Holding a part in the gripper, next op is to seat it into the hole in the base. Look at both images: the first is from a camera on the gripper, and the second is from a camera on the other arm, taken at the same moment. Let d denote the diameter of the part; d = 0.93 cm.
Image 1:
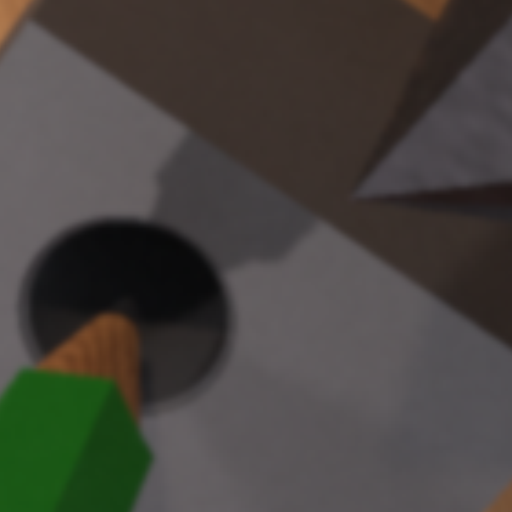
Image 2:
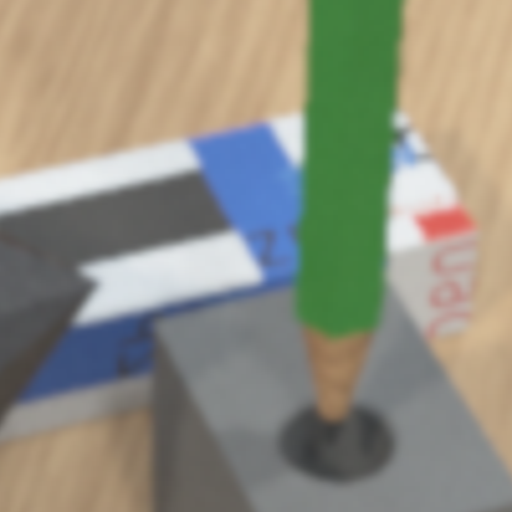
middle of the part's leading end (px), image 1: (127, 305)
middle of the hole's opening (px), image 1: (126, 317)
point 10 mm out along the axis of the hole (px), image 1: (90, 393)
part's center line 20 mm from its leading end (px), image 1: (54, 462)
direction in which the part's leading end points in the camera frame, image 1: [0.33, -0.46, 0.83]
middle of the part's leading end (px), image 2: (331, 441)
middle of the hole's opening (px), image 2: (337, 438)
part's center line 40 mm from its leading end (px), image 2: (350, 125)
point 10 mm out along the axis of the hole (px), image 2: (341, 364)
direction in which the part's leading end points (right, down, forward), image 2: [0.02, 0.74, 0.67]
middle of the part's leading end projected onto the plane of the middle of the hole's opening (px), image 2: (331, 442)
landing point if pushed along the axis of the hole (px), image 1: (128, 304)
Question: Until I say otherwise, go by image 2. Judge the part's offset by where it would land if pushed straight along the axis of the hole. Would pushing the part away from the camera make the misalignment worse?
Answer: No
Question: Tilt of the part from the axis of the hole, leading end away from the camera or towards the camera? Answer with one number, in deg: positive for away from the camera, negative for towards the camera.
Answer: 0
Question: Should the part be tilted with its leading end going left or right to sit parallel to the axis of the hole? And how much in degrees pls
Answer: 0°
